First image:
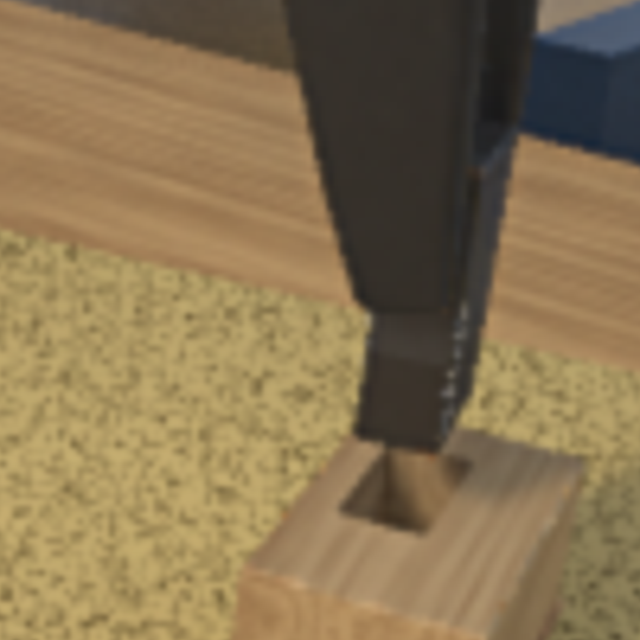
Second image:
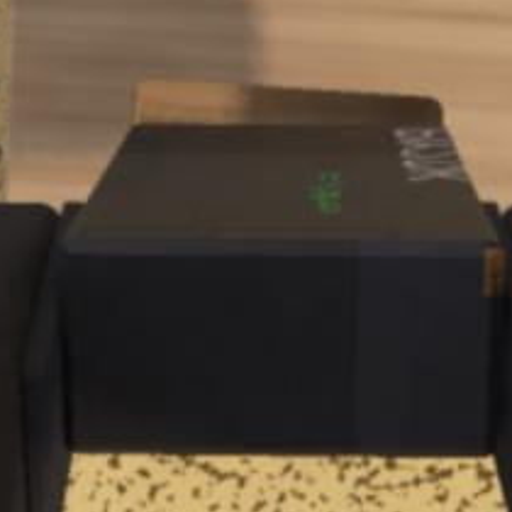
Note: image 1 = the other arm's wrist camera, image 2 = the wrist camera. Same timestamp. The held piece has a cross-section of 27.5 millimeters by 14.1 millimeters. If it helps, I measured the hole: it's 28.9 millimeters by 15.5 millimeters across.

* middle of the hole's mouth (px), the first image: [407, 486]
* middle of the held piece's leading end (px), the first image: [413, 417]
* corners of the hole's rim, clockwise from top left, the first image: [389, 438], [476, 461], [425, 538], [333, 512]
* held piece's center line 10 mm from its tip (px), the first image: [422, 361]
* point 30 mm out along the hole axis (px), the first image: [433, 322]
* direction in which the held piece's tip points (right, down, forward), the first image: [-0.07, 0.87, 0.50]
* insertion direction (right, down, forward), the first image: [-0.06, 0.84, 0.54]
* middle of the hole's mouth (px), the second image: [284, 170]
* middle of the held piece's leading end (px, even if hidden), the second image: [288, 203]
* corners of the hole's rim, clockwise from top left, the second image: [134, 77], [445, 97], [430, 260], [125, 242]
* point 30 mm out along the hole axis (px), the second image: [297, 236]
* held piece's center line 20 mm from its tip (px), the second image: [285, 255]
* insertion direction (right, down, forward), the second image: [-0.01, -0.24, 0.97]
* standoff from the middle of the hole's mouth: 12.7 mm
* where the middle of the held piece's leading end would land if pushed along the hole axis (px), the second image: [283, 177]
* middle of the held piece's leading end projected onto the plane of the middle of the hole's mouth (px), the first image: [403, 485]
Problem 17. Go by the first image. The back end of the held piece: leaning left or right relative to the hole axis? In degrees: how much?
0°
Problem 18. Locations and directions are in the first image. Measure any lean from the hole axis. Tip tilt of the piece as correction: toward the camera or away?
As correction, the tip should be tilted 3° away from the camera.
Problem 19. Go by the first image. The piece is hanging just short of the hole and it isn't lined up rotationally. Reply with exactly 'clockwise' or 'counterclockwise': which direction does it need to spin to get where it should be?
clockwise
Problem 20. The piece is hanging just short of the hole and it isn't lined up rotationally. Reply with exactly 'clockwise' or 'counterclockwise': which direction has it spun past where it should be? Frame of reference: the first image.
counterclockwise
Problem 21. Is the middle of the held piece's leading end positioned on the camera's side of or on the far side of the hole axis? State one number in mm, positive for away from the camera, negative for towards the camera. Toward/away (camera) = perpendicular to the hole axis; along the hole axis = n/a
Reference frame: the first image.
0.2
